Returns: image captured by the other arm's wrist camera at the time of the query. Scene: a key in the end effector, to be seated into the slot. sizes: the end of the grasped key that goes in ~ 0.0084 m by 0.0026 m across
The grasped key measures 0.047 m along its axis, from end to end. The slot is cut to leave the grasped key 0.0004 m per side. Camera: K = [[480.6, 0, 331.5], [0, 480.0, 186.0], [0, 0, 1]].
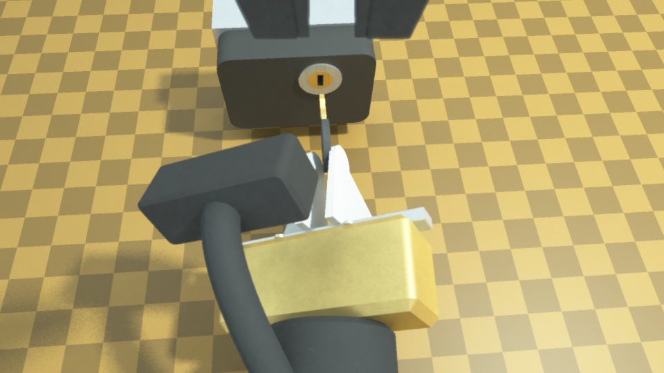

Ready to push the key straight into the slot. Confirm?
Yes. It's lined up and straight, so guide it straight in.
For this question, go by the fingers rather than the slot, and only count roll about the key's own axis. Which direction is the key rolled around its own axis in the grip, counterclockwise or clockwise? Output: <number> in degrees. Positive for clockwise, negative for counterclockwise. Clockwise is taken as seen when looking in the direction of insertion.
26
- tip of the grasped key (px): (321, 95)
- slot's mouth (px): (320, 80)
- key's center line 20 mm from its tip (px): (324, 125)
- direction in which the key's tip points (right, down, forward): [-0.08, -0.87, 0.48]
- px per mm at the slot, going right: 1.8
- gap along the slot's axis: 11.1 mm
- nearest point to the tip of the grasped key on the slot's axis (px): (321, 95)
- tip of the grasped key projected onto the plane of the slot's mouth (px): (320, 80)
